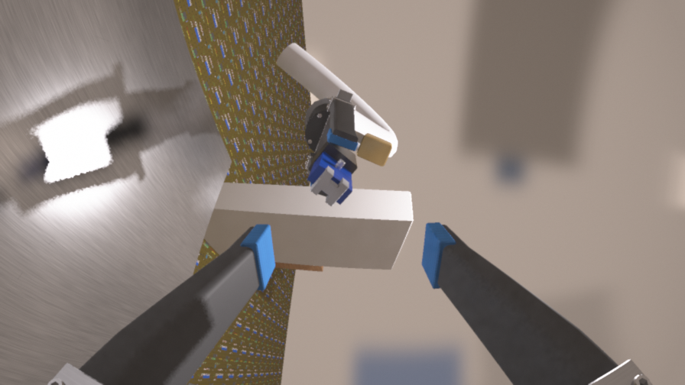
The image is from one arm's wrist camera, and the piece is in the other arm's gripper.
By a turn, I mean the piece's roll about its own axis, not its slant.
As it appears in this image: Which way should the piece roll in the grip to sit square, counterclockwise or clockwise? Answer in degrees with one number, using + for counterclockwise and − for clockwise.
18
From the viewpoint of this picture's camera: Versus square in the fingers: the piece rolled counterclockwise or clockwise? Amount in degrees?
18° clockwise
